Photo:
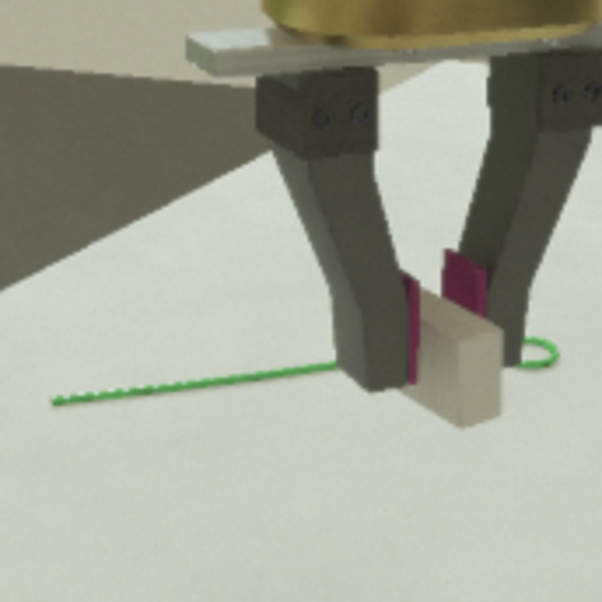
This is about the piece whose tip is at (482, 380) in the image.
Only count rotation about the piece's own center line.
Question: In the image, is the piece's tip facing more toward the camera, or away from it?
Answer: toward
